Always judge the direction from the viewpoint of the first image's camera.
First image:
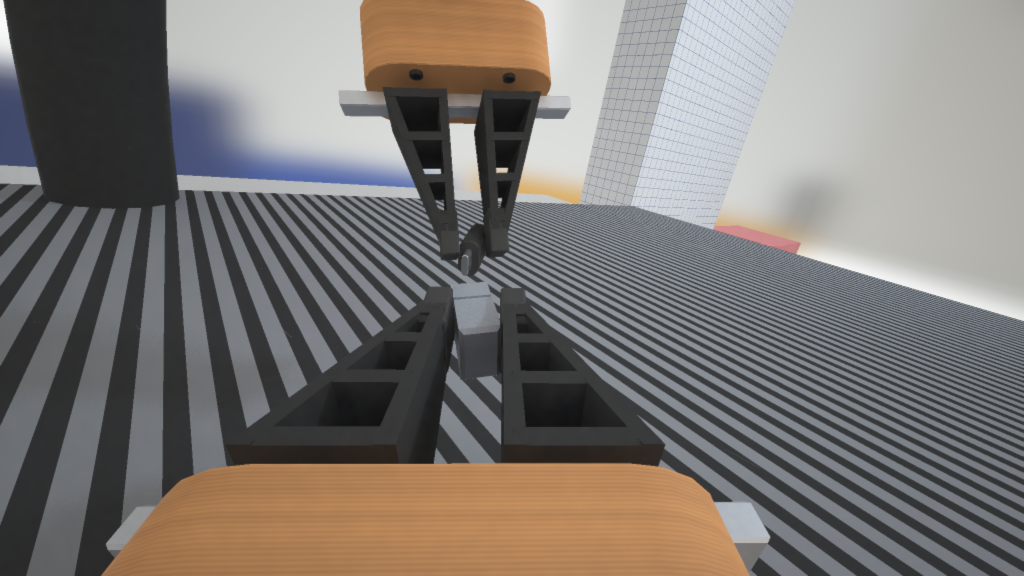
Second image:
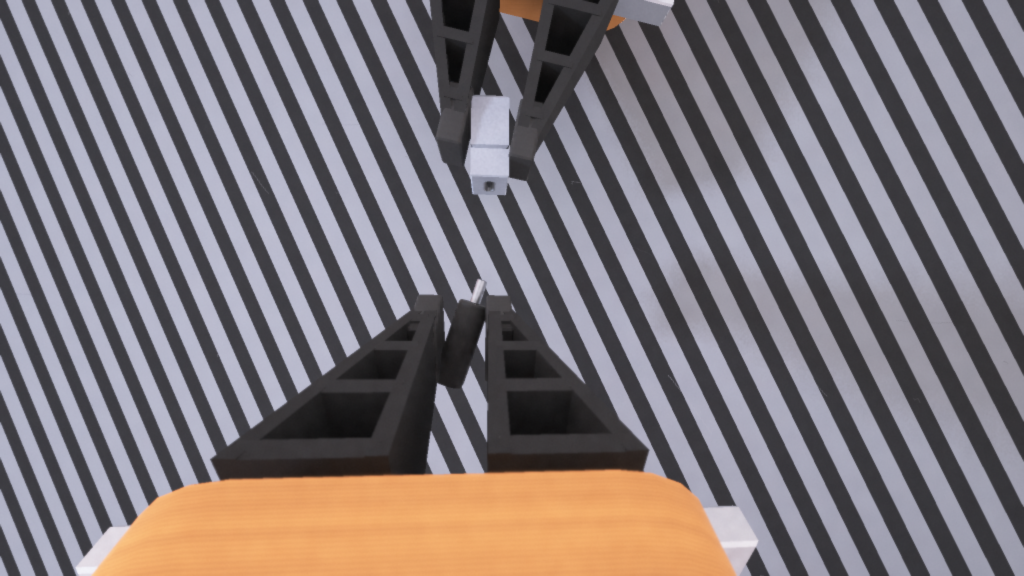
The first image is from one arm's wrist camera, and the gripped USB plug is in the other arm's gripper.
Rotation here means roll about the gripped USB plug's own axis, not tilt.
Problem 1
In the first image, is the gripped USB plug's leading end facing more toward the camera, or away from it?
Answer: toward
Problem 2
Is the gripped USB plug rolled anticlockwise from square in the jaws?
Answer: no
